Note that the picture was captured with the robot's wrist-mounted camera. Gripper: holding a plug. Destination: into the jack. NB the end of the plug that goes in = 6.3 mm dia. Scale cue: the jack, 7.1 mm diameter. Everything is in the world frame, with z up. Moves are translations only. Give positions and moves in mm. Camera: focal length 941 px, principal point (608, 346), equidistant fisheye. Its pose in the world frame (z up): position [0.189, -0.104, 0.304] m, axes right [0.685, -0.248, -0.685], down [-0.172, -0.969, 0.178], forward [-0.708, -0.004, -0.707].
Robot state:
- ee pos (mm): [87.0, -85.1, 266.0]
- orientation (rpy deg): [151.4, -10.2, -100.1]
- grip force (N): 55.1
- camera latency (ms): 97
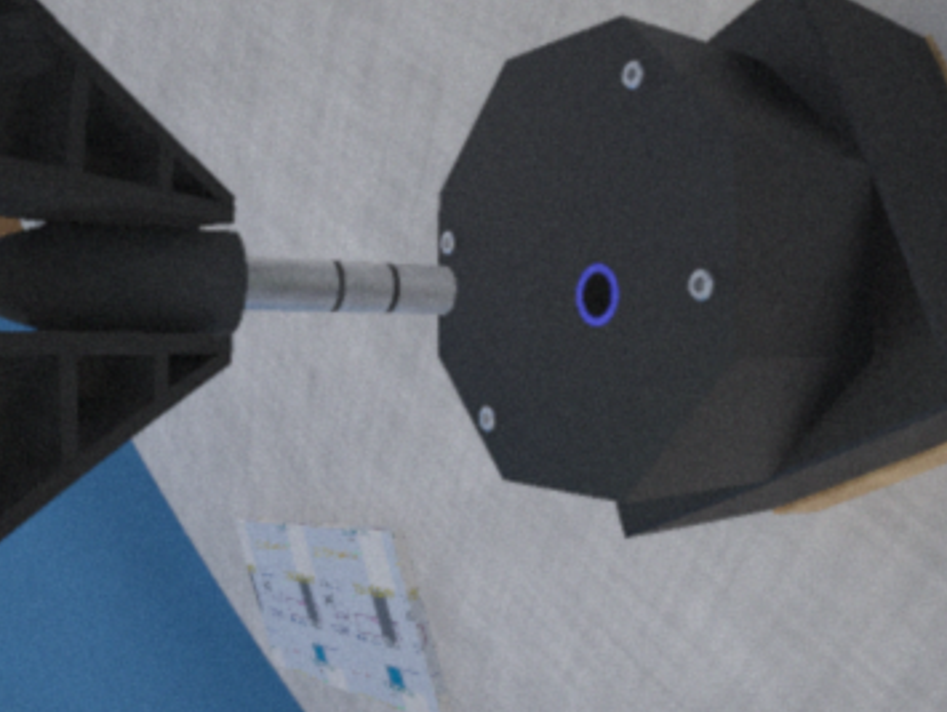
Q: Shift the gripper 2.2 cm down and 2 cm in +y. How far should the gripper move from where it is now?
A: [0.0, 20.0, -22.0]
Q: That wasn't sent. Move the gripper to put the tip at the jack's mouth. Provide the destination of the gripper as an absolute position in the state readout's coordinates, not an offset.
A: [88.1, -89.6, 240.7]
